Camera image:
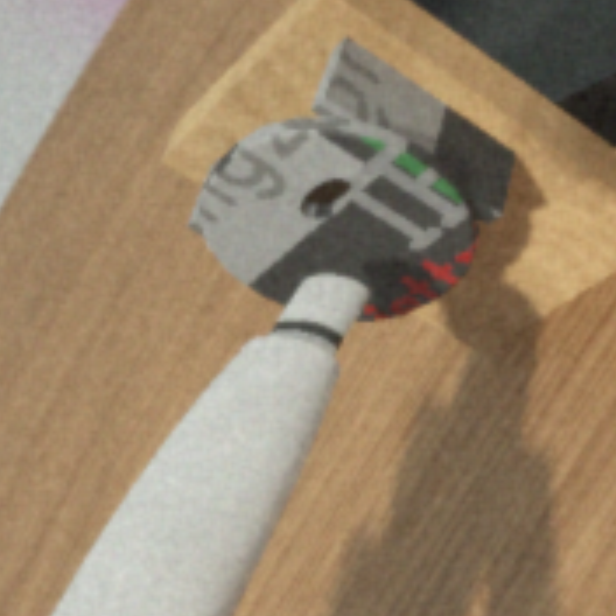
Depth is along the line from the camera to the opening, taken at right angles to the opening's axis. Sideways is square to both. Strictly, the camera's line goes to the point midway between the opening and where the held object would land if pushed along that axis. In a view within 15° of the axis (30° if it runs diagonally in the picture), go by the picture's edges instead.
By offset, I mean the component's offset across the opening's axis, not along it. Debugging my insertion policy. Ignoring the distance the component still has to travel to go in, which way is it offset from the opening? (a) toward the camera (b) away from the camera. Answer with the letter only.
b
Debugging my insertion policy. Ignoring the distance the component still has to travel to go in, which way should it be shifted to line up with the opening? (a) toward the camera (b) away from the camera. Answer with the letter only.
a
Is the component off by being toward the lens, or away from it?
Away from the lens, 2 mm.
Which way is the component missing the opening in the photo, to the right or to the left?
It's missing it to the right.
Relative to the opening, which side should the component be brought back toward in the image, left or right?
Left
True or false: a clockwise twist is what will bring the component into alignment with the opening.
False
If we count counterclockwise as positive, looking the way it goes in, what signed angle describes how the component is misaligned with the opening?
-42.5°
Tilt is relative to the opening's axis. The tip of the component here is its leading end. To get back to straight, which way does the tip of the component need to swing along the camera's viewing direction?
Toward the camera
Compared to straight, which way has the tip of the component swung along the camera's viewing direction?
Away from the camera
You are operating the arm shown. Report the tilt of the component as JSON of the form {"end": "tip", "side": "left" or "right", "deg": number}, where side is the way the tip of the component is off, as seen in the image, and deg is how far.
{"end": "tip", "side": "right", "deg": 12.6}
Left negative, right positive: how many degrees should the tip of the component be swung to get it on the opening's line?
-12.6°
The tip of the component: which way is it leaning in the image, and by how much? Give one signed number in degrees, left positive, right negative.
-12.6°
